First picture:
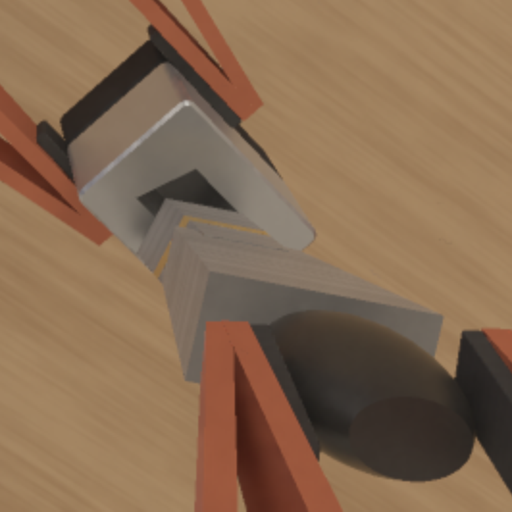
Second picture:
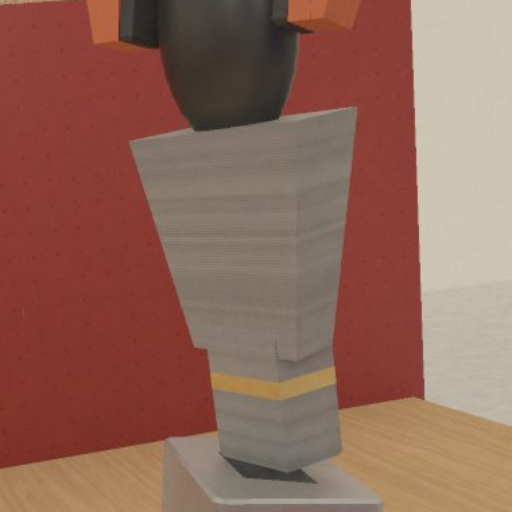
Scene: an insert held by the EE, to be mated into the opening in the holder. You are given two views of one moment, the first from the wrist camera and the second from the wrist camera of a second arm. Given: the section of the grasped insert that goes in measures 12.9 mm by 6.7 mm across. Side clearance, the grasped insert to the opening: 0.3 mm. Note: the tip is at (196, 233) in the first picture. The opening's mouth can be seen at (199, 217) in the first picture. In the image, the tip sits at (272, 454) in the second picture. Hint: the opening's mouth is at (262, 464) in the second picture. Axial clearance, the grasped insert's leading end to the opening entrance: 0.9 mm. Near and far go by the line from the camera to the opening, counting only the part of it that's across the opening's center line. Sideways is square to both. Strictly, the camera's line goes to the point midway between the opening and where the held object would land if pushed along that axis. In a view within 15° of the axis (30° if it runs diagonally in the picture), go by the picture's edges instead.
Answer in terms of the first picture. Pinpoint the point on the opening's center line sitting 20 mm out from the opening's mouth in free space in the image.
(239, 306)

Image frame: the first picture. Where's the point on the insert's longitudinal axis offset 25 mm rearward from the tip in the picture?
(271, 305)

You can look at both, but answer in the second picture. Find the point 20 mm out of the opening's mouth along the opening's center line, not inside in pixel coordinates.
(272, 282)

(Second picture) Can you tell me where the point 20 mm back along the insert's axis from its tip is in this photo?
(252, 278)

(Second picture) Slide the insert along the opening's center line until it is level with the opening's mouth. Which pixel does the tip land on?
(272, 462)

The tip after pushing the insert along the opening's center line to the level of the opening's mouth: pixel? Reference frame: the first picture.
(194, 229)

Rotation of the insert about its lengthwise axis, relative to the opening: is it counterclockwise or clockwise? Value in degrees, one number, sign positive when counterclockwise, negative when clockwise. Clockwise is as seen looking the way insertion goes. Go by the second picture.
33.4

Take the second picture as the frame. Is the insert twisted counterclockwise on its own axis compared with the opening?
Yes

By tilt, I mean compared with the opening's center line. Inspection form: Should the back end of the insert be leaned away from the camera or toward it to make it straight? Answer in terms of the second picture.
The back end should be leaned 7.9° away from the camera.

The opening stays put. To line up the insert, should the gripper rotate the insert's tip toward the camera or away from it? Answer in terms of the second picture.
Rotate the tip 7.9° toward the camera.

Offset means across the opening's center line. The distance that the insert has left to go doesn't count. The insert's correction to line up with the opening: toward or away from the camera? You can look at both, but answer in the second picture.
Toward

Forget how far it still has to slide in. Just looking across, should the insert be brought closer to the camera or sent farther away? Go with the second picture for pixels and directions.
closer

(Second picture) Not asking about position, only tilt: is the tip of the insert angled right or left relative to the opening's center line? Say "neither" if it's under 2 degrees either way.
Right

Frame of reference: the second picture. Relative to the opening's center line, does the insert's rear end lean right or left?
Left
